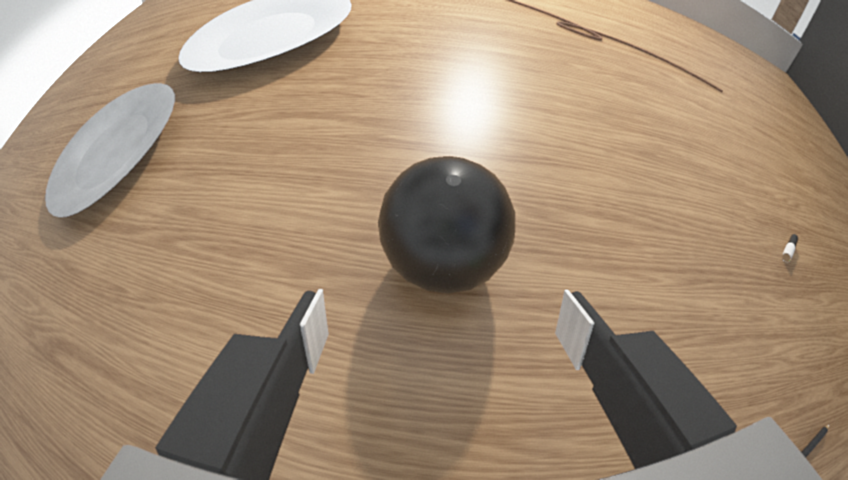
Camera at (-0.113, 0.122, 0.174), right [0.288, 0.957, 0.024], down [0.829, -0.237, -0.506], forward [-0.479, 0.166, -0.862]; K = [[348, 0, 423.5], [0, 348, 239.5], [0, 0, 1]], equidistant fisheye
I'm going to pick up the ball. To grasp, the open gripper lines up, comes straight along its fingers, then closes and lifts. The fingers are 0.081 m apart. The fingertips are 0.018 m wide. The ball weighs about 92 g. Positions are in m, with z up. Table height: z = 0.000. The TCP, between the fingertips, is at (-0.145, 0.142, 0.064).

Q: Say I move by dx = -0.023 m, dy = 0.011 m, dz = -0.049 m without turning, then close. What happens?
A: It slips out as the fingers close.

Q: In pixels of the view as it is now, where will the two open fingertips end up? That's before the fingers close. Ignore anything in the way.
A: (361, 295) and (523, 295)

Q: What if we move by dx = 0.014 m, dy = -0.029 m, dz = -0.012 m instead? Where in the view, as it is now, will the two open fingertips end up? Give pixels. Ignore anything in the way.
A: (267, 374) and (491, 382)

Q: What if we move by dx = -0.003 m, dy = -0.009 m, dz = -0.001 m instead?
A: (299, 311) and (532, 313)
